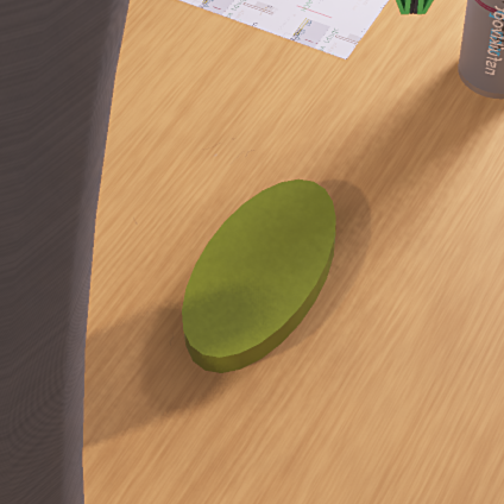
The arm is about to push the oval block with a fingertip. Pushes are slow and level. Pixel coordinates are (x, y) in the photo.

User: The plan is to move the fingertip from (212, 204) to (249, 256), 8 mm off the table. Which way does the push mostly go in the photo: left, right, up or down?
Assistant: down

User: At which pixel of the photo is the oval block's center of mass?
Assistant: (261, 271)

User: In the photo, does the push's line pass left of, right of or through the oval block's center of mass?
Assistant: Through it

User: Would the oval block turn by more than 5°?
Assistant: No.
